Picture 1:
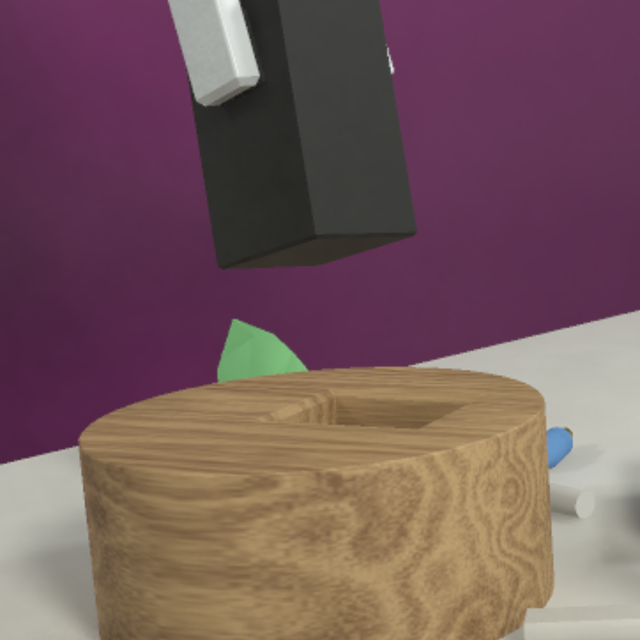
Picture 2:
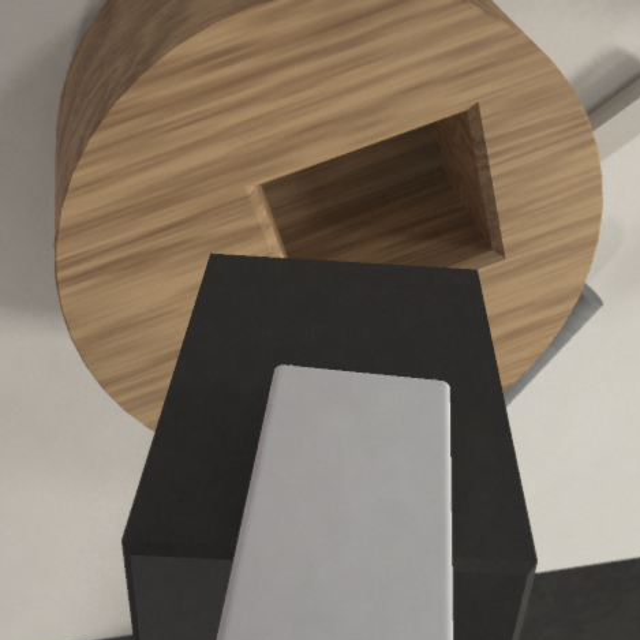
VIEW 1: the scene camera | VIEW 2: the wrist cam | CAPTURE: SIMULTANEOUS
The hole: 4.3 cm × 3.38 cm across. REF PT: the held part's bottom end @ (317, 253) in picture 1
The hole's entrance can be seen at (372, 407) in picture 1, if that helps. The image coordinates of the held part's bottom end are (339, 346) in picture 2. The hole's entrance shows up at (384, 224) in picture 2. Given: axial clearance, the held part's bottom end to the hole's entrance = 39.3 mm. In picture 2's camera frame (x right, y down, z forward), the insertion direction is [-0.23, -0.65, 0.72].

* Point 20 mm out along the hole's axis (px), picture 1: (366, 331)
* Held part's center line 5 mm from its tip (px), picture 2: (338, 363)
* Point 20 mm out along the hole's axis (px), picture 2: (410, 279)
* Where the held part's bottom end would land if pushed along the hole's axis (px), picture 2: (297, 227)
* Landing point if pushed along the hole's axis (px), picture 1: (329, 399)
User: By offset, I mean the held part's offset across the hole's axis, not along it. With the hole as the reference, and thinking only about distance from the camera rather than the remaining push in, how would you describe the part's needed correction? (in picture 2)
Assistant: Further from the camera
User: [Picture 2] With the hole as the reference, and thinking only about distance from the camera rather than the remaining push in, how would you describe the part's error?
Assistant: Closer to the camera than the target
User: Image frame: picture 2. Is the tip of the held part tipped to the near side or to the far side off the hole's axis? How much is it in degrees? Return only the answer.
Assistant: Far side, 11°
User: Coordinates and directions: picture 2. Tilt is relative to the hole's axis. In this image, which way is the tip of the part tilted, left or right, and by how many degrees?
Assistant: Right, 11 degrees
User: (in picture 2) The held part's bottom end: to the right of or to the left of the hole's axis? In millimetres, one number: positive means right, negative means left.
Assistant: -16.3
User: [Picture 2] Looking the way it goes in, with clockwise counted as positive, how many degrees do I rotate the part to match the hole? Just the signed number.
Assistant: -19
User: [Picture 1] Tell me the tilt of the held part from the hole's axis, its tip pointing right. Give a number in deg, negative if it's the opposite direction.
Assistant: 5
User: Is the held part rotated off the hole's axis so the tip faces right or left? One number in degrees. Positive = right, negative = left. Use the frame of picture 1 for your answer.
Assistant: 5
